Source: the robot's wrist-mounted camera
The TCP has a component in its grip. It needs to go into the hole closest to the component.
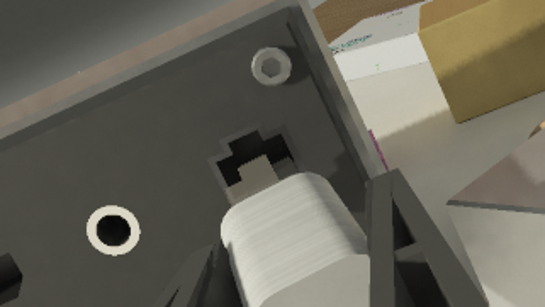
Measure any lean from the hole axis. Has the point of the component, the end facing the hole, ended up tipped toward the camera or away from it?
Away from it

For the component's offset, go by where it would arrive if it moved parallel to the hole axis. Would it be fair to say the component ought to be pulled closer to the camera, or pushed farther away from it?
pulled

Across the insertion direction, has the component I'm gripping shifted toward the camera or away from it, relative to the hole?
It has shifted away from the camera.

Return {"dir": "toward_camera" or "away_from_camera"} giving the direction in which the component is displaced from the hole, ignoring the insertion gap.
{"dir": "away_from_camera"}

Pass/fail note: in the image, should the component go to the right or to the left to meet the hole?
To the left

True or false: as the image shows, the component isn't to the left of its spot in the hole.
True

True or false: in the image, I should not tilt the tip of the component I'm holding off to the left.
True

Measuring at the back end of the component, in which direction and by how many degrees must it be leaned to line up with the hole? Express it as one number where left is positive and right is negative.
+11°
